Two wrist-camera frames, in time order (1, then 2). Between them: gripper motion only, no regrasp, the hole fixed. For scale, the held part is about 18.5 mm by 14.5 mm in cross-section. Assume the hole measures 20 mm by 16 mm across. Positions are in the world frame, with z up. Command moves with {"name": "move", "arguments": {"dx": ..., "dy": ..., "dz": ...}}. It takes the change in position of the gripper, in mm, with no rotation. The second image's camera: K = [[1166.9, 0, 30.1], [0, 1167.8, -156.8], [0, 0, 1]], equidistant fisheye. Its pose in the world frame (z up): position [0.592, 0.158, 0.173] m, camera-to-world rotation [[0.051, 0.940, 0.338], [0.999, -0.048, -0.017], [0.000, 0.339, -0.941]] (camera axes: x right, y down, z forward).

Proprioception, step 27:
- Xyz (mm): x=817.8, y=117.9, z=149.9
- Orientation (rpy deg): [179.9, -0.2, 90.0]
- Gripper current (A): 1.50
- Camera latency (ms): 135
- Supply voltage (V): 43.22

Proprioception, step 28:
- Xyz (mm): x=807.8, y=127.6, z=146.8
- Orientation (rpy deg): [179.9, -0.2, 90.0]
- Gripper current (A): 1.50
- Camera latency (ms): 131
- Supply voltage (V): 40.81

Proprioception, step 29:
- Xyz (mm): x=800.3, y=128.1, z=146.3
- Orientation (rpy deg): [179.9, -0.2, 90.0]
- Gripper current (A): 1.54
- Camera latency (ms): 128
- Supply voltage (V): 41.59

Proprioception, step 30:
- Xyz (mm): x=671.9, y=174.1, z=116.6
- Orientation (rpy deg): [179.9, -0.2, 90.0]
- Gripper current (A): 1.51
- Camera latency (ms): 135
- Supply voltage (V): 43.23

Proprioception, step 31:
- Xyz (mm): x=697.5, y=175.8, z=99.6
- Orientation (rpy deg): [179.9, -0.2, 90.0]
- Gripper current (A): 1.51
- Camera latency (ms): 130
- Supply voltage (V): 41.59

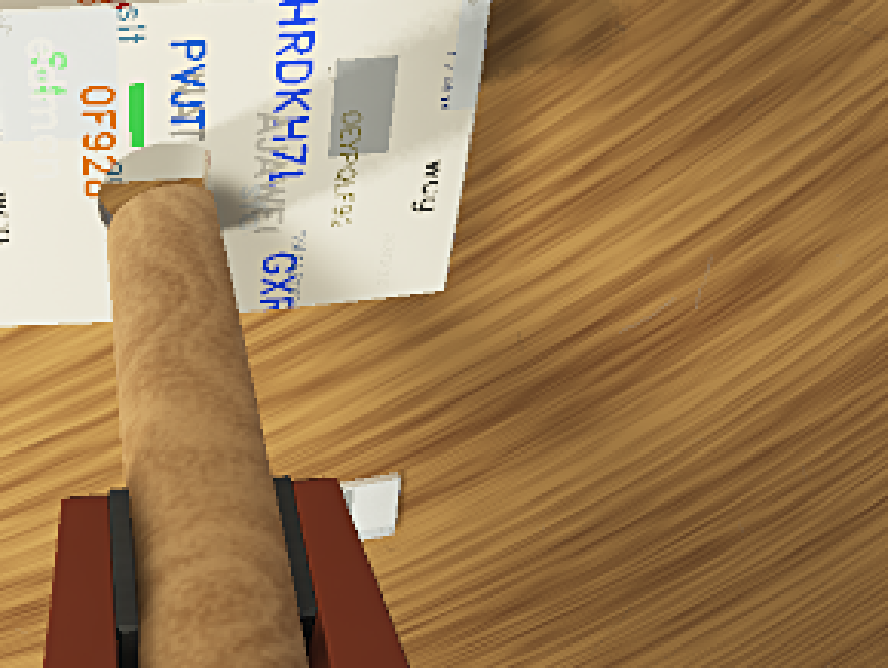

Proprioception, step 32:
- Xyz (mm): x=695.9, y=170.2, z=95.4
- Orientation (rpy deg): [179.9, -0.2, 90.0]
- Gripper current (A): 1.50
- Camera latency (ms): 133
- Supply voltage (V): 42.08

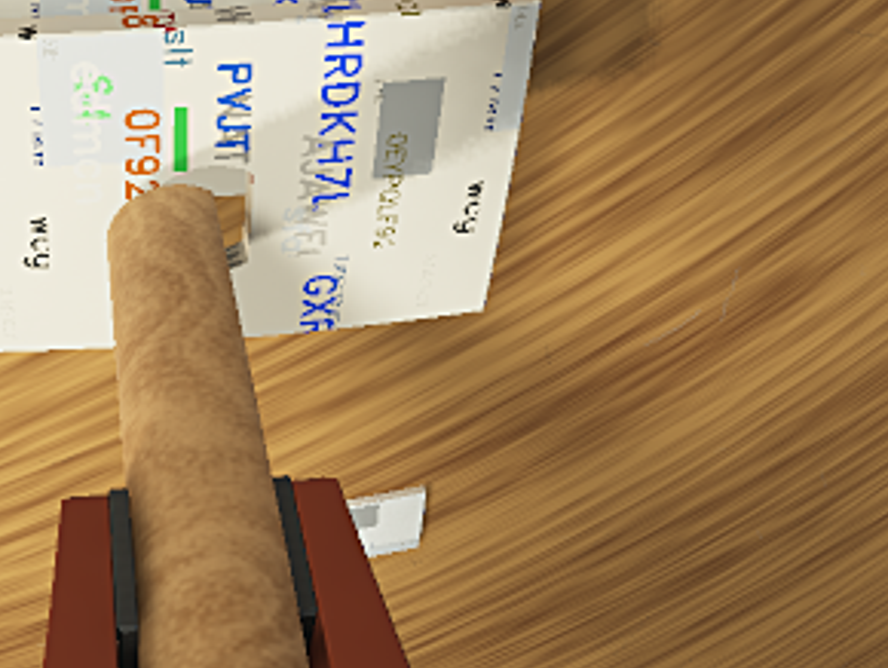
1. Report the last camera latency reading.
133 ms
